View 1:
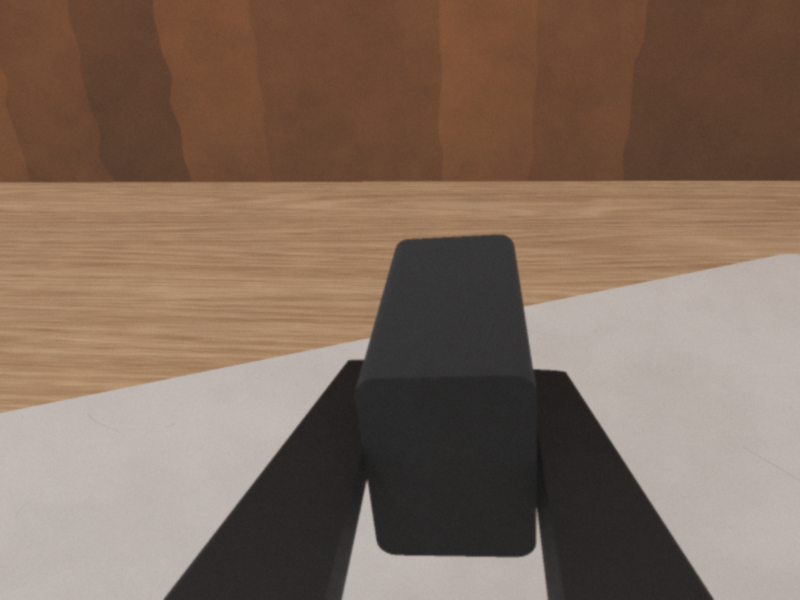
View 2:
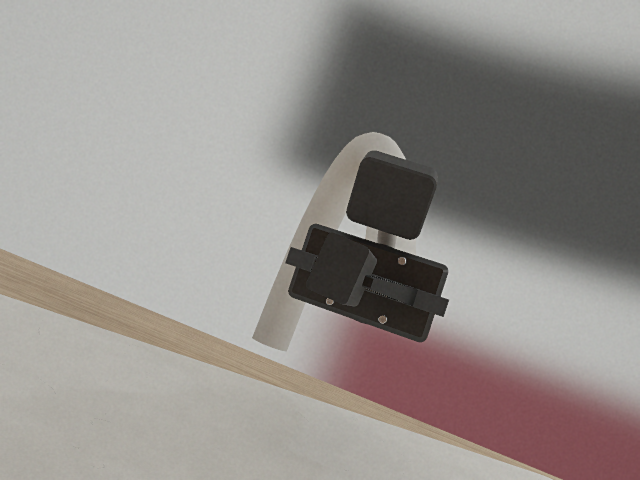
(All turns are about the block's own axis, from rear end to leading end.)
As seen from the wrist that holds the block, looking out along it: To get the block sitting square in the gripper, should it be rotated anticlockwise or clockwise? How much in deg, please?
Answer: 5° clockwise

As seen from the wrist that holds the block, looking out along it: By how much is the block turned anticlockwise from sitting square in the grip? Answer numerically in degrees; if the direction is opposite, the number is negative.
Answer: 5
